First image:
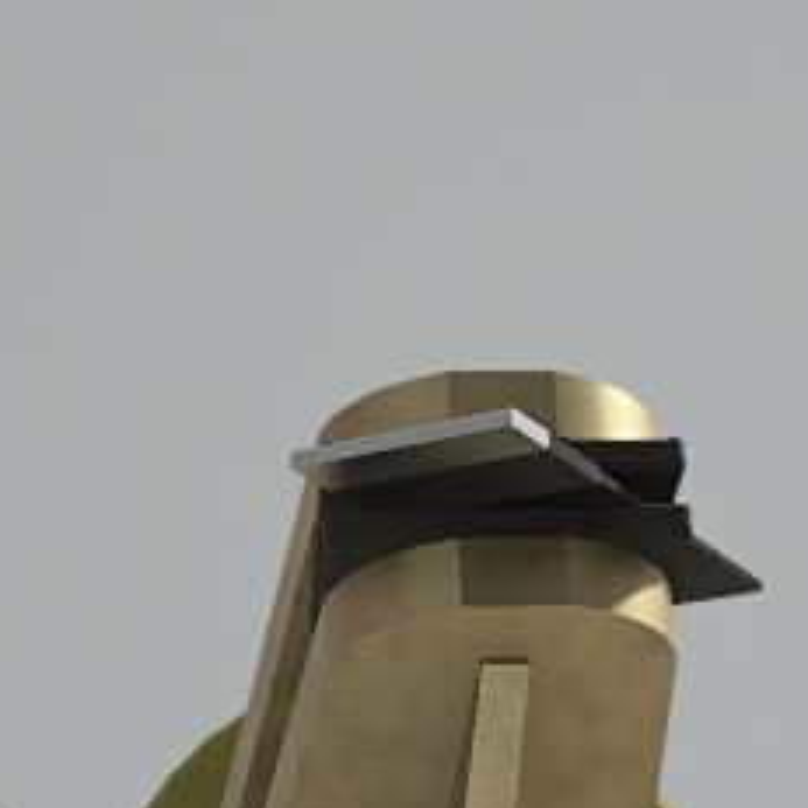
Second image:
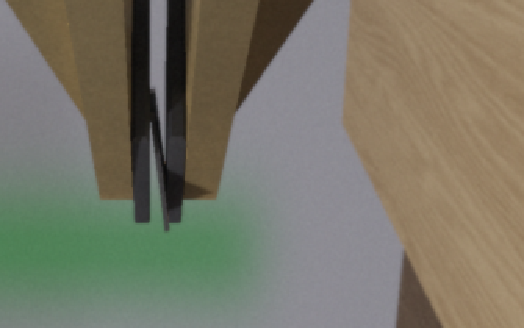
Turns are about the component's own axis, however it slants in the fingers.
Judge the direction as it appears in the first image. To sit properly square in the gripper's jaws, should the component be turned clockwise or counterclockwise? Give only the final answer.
counterclockwise
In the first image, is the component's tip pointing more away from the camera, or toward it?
toward
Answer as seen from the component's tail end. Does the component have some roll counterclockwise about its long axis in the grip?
yes
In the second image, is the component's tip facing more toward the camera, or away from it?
away
